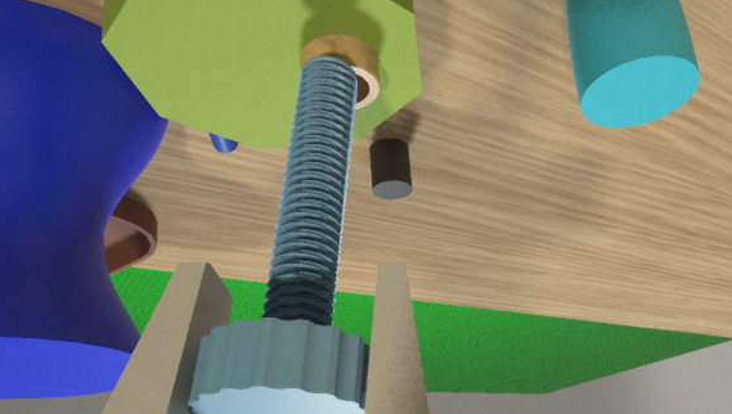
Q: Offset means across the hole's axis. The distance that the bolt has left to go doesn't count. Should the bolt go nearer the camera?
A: No
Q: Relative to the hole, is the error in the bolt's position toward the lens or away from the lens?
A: Toward the lens
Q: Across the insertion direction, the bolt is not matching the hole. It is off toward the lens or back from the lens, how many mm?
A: Toward the lens, 7 mm.
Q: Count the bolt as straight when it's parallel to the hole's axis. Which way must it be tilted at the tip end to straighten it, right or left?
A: left
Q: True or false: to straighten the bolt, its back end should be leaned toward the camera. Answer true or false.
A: false
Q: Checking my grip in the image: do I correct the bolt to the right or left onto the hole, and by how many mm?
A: Right, 2 mm
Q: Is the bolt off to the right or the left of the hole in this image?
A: The left
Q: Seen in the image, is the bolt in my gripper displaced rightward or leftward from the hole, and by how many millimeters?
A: Leftward, 2 mm
